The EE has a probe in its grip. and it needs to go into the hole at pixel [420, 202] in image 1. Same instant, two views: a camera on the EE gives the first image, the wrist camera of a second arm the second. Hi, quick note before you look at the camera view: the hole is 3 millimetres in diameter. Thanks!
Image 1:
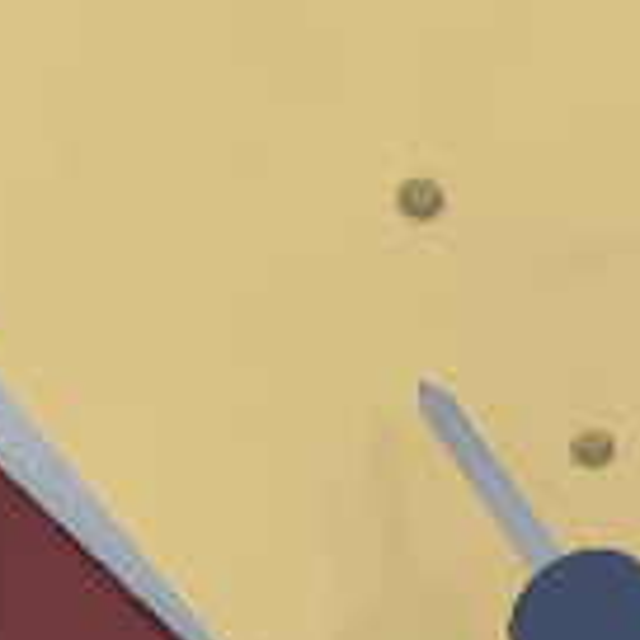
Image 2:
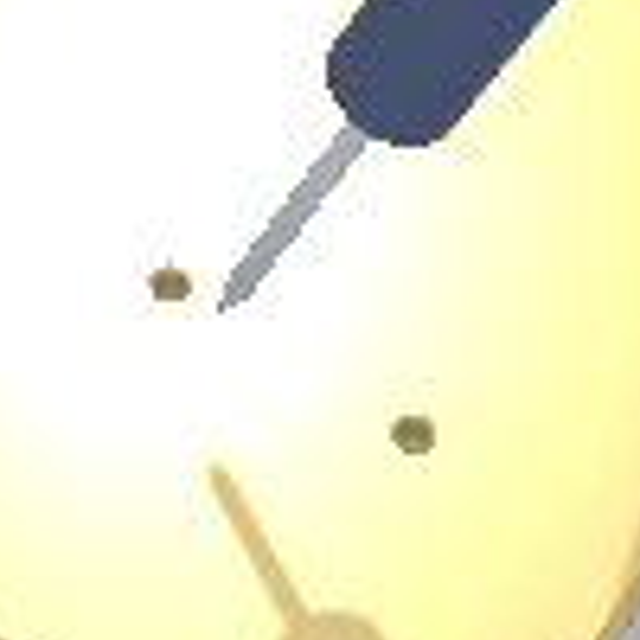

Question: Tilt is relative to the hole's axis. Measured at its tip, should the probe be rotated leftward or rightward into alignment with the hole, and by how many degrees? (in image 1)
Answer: Rightward, 17°
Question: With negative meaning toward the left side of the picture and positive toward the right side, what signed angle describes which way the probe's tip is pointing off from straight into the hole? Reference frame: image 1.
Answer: -17°
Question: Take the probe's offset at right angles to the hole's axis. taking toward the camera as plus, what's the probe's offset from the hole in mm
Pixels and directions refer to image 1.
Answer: -9.2 mm
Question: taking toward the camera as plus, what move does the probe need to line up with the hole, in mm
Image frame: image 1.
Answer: +9.2 mm
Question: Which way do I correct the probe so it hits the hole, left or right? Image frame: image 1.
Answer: right
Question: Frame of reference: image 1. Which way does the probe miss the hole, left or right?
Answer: left
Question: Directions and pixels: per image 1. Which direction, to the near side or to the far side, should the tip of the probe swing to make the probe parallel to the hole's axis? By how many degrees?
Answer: 6° to the far side
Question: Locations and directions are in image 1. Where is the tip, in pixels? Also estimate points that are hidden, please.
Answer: x=420, y=382
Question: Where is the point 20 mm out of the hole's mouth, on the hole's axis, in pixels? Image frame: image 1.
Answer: x=426, y=305
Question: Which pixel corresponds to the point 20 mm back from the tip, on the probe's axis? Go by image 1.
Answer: x=519, y=523
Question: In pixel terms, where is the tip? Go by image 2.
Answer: x=218, y=313
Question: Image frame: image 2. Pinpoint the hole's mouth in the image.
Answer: x=171, y=284
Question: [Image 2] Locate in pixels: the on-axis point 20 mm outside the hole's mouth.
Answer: x=182, y=154
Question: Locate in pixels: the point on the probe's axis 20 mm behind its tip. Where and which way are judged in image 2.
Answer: x=322, y=177
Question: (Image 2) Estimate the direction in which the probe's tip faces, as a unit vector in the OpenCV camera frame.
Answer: [-0.26, 0.44, 0.86]
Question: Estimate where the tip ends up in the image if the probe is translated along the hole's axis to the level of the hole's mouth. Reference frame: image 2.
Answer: x=210, y=379
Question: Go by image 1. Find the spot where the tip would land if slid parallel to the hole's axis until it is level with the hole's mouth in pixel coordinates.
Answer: x=418, y=323
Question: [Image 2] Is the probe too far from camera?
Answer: No
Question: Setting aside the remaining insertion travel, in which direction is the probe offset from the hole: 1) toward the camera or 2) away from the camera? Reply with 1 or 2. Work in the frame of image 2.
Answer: 1
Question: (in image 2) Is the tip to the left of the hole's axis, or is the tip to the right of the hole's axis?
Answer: right
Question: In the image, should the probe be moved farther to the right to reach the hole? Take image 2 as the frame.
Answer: No
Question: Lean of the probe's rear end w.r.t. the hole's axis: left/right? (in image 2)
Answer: right
